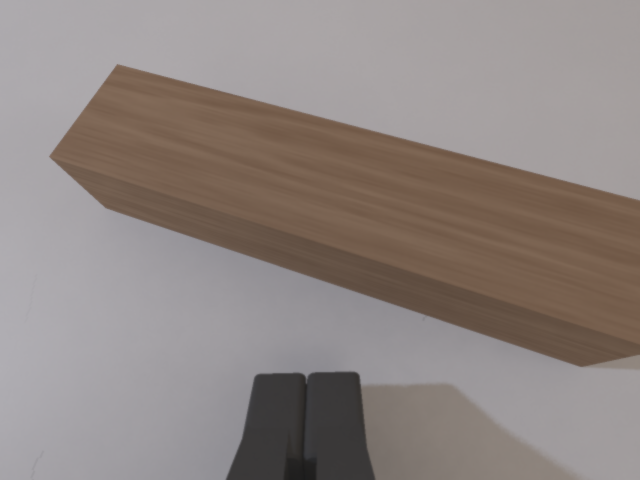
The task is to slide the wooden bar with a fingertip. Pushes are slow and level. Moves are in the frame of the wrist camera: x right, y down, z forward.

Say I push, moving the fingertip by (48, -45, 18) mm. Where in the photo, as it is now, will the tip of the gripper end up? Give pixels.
(497, 203)

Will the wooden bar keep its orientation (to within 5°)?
No.

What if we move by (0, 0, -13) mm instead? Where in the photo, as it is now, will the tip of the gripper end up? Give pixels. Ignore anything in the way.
(307, 430)
